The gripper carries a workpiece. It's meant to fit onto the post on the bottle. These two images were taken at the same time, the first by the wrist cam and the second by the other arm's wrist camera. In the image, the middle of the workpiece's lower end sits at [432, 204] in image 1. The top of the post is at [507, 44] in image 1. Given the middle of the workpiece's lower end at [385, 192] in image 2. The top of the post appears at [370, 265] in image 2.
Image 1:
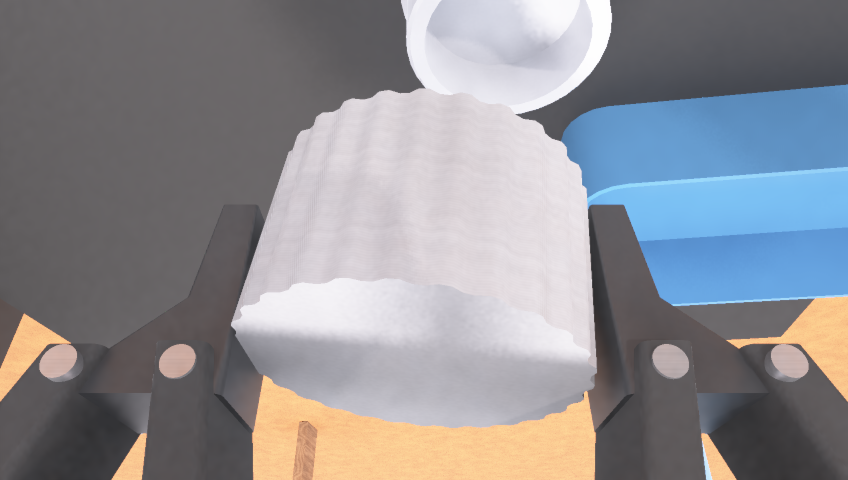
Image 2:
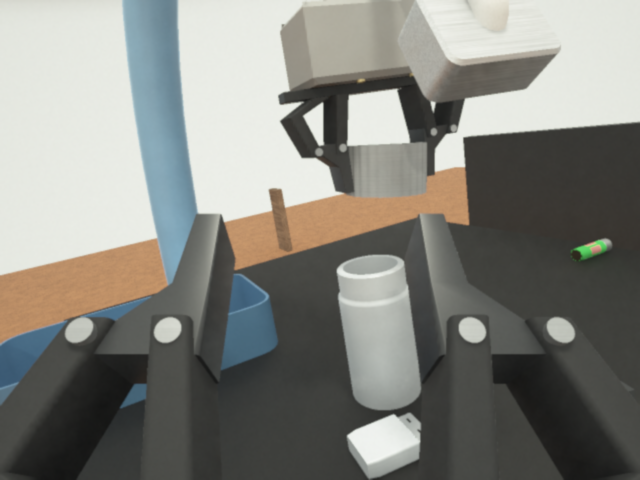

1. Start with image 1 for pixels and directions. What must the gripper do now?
Tilt the workpiece's rear end 6° to the right, pivoting on its leading end. Move the workpiece 17 mm to the right and 4 mm away from the viewer. Then guide it straight on.
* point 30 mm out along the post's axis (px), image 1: [520, 144]
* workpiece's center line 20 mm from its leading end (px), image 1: [419, 306]
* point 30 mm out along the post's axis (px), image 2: [364, 221]
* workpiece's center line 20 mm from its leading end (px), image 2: [385, 161]
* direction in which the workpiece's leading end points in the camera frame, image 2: [0.04, 0.97, 0.22]
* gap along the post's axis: 46 mm
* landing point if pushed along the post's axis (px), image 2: [393, 259]
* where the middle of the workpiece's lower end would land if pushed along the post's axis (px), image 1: [431, 37]
